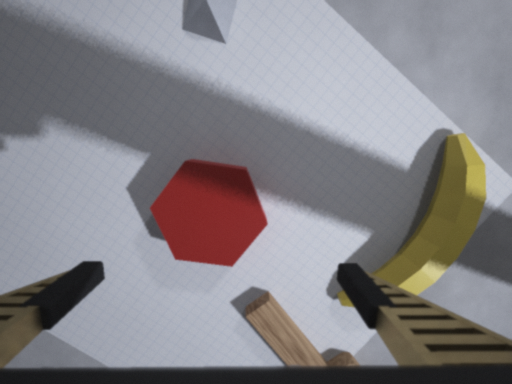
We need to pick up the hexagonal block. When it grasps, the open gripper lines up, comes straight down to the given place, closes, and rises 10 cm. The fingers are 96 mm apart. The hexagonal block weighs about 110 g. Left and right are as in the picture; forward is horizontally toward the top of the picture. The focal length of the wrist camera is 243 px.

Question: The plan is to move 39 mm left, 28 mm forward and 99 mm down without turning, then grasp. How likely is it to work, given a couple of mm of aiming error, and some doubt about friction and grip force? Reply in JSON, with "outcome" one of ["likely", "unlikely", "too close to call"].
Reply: {"outcome": "unlikely"}
